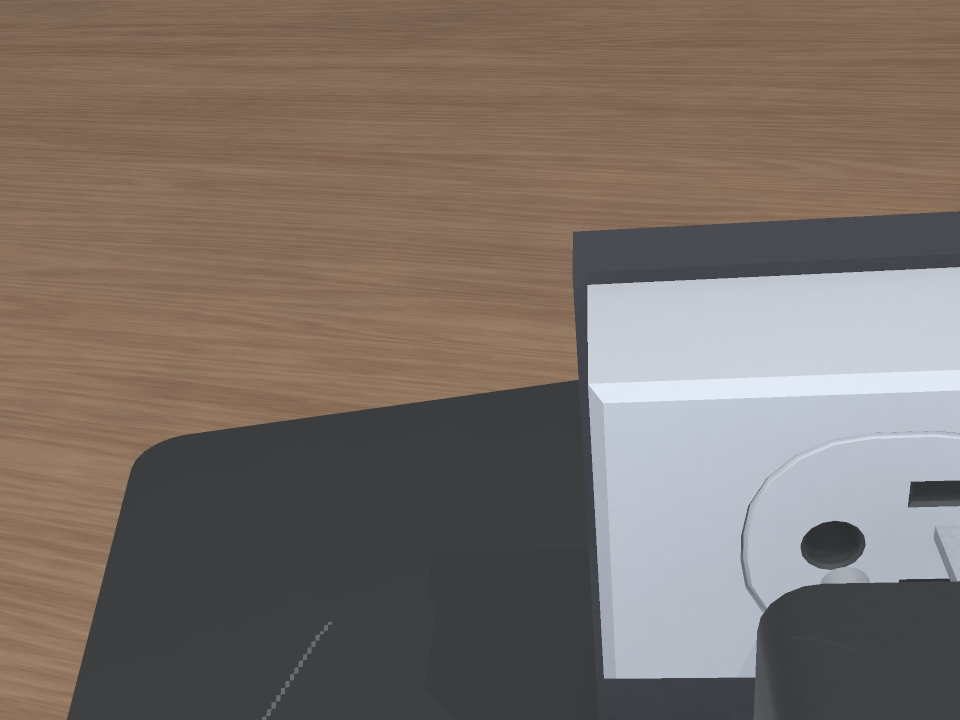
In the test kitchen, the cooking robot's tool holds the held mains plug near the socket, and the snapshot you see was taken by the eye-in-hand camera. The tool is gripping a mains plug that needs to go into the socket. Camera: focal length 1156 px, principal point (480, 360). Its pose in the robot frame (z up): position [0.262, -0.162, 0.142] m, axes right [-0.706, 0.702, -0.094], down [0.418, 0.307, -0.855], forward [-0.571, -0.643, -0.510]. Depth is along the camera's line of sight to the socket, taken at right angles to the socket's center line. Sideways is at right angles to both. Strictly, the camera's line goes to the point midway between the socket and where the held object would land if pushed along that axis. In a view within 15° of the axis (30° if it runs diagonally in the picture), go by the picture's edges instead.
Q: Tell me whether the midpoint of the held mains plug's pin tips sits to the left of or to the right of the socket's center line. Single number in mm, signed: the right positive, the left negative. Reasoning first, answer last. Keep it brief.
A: Leading end at (905, 580), socket at (891, 544)
Gap along the axis ≈ 5.8 mm
Pushed straight in, it lands at (892, 542)
Its miss has a component of 0.8 px to the right
Scale that way ≈ 10.2 px/mm
Offset = 0.8 / 10.2 = 0.1 mm
So: 0.1
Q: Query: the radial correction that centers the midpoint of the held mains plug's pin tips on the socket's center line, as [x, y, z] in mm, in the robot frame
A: [0.0, 0.0, -0.3]
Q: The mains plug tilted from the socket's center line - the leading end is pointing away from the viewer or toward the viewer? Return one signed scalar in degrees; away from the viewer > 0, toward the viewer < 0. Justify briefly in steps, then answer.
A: Leading end at (905, 580)
10 mm back along its center line: (931, 656)
If it were straight, that would be at (931, 656)
The difference has a component of 0.0 px toward the viewer
At about 7.98 px/mm, that's 0.0 / 7.98 = 0.0 mm
Its back end leans asin(0.0 / 10) = 0° that way
So: 0
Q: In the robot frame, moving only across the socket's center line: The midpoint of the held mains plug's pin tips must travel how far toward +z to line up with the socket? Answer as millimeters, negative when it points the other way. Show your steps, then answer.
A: Move to the right ≈ -0.1 mm, along [-0.62, 0.72, 0.32]
Move away from the viewer ≈ 0.3 mm, along [-0.21, 0.25, -0.95]
z: -0.1 × 0.32 + 0.3 × -0.95 = -0.3 mm
So: -0.3
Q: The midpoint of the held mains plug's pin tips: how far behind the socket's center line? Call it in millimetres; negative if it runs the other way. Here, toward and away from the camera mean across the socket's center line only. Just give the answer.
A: -0.3
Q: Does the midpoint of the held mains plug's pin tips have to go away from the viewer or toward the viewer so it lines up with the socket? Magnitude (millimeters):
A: 0.3 mm away
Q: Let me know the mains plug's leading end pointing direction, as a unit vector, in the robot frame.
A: [-0.76, -0.65, 0.00]
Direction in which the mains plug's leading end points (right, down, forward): [0.08, -0.52, 0.85]
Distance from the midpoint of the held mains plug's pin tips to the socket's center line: 0.3 mm
